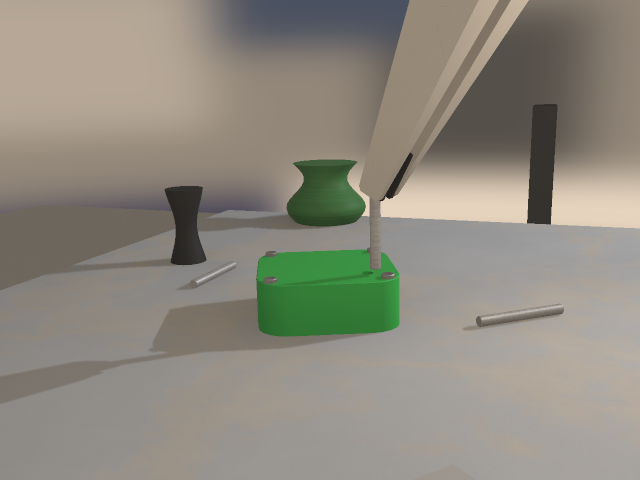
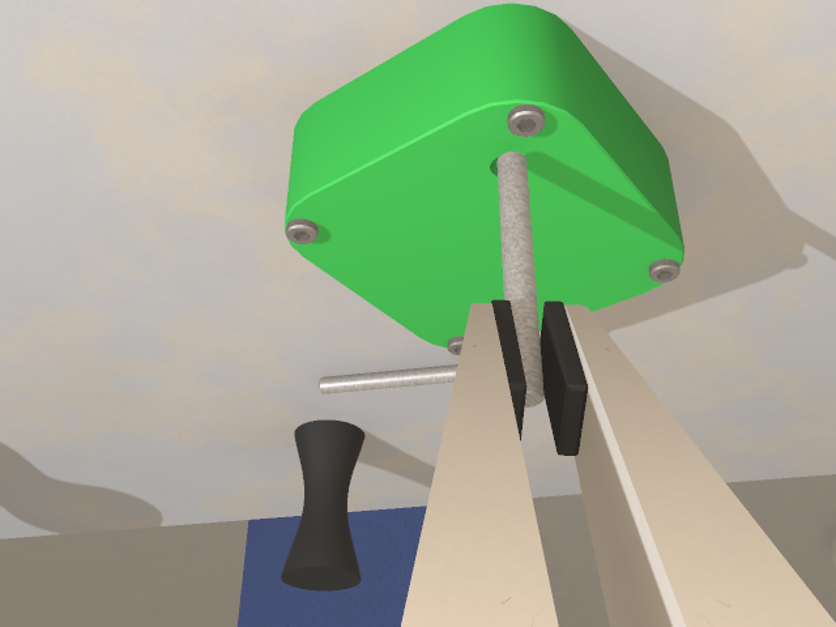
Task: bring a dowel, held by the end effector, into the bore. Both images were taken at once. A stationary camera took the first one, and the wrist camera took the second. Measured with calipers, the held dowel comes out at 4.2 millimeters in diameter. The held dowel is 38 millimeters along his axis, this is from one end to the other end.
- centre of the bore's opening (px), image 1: (366, 272)
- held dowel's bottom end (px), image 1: (375, 268)
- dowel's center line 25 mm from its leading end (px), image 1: (375, 204)
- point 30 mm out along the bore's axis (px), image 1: (366, 196)
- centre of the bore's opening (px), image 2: (506, 166)
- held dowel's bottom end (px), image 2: (511, 160)
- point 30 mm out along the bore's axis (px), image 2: (517, 342)
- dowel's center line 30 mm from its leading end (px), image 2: (523, 342)
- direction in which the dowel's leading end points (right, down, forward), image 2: [0.01, -0.84, 0.54]
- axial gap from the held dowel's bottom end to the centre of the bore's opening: 2.3 mm
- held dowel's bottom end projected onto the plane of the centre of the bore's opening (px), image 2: (510, 148)
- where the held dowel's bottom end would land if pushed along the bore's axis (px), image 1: (375, 274)
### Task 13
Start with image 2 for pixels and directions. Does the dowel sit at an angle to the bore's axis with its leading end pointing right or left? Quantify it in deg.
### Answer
0°
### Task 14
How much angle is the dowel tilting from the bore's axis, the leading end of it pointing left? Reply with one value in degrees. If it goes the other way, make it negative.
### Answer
0
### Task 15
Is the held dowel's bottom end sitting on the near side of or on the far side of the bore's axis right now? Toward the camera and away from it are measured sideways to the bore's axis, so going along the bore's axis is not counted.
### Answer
near side
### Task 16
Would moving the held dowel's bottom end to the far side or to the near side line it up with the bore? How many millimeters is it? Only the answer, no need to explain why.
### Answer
far side, 3.9 mm
